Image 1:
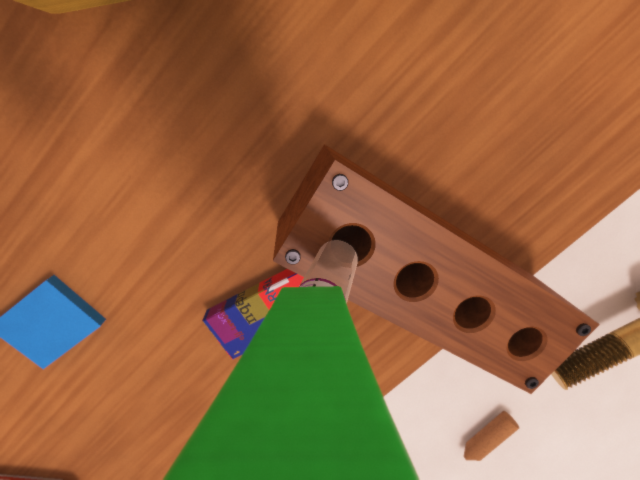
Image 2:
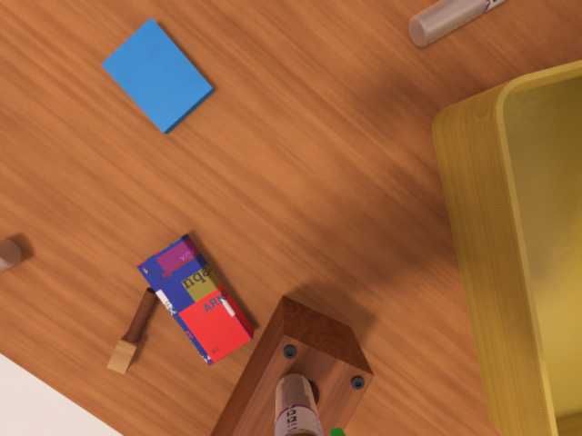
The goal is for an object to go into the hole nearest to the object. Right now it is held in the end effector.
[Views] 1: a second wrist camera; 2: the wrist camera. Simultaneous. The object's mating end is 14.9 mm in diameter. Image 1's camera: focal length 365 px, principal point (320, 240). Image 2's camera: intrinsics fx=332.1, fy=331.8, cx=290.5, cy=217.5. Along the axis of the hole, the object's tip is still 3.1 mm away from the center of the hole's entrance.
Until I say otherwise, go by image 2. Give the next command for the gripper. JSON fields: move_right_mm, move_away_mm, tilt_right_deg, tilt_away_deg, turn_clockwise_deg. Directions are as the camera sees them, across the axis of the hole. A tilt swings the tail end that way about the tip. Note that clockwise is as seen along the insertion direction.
{"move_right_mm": 3.5, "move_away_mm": 5.5, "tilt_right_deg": -1, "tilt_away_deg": 15, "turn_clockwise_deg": 0}
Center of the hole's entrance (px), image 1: (351, 245)
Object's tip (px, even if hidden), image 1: (337, 258)
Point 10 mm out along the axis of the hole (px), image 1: (355, 256)
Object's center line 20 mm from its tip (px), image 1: (328, 282)
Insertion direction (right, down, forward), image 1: [-0.07, -0.36, 0.93]
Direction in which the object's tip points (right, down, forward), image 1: [0.20, -0.33, 0.92]
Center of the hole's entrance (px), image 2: (302, 397)
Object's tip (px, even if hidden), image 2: (293, 391)
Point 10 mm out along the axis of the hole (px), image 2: (304, 414)
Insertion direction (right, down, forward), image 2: [-0.04, -0.12, 0.99]
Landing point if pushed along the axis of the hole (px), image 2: (293, 386)
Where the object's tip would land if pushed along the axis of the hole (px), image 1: (336, 254)
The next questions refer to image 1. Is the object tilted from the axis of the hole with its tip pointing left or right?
Right
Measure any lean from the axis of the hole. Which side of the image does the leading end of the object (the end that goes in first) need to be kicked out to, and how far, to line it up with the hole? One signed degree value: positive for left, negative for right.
14°
